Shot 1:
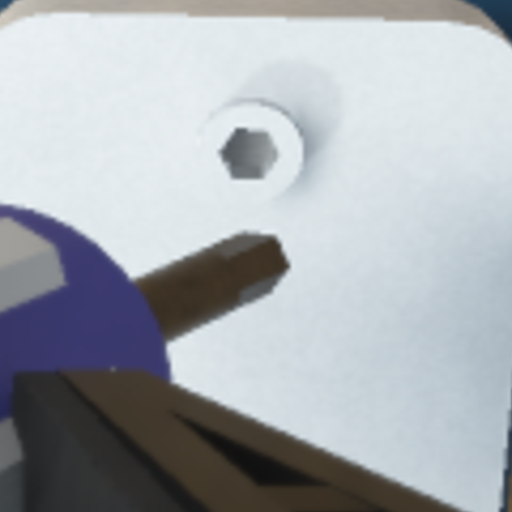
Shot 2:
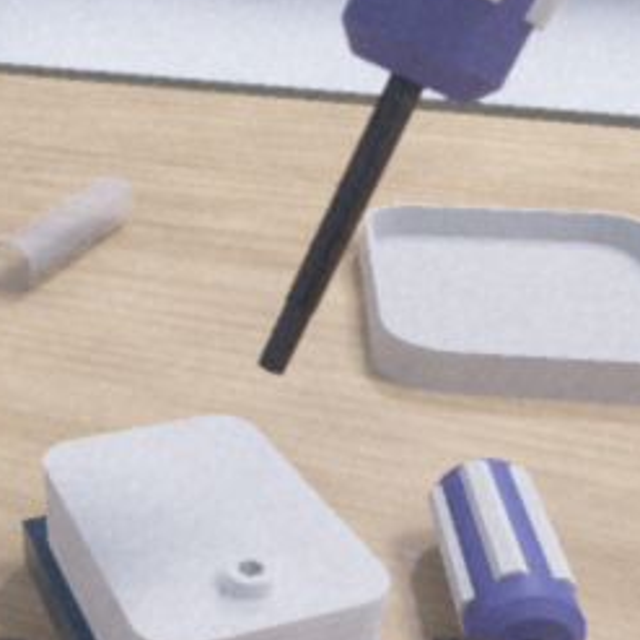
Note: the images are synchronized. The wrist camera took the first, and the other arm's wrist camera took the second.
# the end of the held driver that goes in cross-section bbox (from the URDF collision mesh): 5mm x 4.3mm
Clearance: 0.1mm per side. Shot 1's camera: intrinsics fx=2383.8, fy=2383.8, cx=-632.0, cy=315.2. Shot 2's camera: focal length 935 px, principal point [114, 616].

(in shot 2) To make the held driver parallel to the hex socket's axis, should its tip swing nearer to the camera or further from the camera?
further
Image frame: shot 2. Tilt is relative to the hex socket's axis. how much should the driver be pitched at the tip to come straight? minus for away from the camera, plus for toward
-10°
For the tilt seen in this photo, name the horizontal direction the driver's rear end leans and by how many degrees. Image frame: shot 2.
Right, 19°
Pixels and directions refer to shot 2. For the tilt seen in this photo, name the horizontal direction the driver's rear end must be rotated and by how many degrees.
Left, 19°
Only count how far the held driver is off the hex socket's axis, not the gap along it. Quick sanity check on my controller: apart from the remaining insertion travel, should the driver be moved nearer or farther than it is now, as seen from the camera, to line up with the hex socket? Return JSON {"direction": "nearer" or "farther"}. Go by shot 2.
{"direction": "nearer"}
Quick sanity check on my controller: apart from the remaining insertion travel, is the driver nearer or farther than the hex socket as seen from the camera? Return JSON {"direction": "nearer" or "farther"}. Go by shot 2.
{"direction": "farther"}
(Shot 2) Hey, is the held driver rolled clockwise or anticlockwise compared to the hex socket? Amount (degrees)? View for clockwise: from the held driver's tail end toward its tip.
clockwise, 1°
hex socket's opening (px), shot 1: [249, 154]
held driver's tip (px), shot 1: [258, 261]
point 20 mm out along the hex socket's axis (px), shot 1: [254, 201]
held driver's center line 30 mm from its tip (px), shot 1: [88, 340]
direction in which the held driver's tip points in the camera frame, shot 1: [0.64, -0.19, 0.74]
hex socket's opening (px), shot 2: [250, 568]
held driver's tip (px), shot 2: [269, 369]
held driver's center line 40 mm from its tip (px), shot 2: [406, 83]
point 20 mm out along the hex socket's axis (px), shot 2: [261, 470]
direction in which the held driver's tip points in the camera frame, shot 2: [-0.35, 0.77, 0.53]
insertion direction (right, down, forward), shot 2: [0.01, 0.76, 0.65]
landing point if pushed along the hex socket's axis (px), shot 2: [248, 565]
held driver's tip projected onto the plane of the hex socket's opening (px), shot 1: [248, 164]
